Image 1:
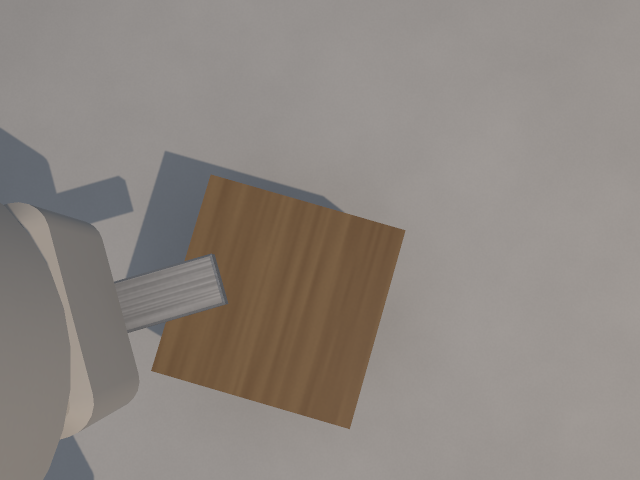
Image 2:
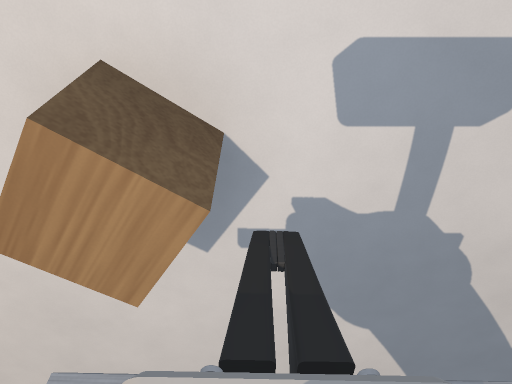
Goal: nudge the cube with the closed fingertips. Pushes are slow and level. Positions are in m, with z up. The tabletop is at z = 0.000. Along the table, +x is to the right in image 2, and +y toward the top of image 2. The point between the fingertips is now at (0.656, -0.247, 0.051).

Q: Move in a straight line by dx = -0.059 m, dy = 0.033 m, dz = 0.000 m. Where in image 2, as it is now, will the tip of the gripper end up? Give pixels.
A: (99, 159)

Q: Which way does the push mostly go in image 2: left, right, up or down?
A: left

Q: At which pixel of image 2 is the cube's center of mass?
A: (118, 182)

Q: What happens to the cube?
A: It slides, and turns counterclockwise by about 45° (seen from above).
